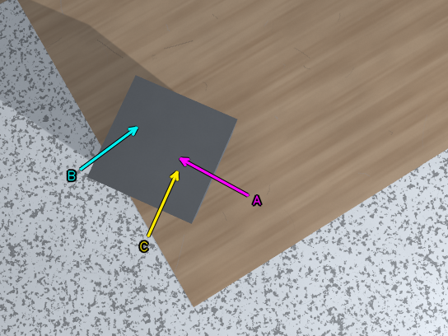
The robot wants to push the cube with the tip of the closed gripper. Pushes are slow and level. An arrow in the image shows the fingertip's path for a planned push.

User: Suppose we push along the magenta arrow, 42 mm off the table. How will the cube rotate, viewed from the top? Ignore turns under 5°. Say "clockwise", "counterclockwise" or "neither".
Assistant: neither
